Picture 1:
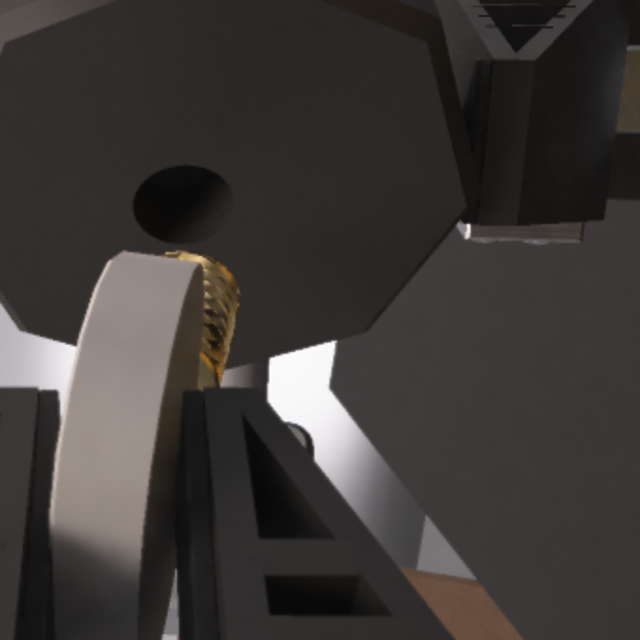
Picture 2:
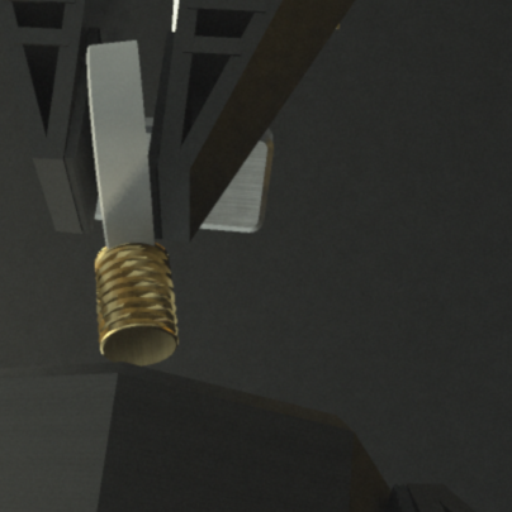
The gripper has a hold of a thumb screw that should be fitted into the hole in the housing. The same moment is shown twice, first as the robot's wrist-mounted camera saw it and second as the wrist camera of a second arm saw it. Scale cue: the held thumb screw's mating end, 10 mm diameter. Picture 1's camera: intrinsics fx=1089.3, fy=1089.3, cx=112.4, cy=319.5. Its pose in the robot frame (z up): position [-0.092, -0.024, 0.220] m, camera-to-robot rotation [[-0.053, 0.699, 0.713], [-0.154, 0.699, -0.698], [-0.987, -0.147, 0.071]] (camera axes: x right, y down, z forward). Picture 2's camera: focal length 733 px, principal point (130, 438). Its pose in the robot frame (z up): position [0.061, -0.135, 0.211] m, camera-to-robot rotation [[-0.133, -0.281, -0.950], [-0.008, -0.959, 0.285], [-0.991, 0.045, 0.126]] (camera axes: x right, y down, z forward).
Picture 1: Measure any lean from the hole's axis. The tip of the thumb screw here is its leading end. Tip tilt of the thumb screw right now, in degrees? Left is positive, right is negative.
-12°

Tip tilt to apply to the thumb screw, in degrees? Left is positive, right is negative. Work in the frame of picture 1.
+12°

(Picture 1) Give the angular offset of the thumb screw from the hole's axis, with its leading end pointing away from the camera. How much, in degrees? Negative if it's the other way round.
+8

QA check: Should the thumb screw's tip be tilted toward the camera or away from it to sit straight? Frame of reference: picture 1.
The tip should be tilted 8° toward the camera.

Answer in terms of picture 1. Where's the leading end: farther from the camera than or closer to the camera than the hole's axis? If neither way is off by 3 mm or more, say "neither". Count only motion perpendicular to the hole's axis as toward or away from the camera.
neither
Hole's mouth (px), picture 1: (183, 205)
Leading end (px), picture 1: (188, 290)
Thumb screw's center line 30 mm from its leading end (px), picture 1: (119, 532)
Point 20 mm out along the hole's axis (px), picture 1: (192, 349)
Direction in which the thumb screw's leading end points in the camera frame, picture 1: [0.22, -0.61, 0.76]
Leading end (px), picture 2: (139, 348)
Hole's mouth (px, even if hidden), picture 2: (125, 444)
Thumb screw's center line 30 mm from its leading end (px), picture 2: (124, 160)
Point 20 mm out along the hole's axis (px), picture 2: (148, 292)
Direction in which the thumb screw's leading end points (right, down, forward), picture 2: [0.06, 0.92, -0.39]
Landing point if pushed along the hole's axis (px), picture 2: (125, 444)
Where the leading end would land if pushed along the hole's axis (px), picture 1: (183, 206)
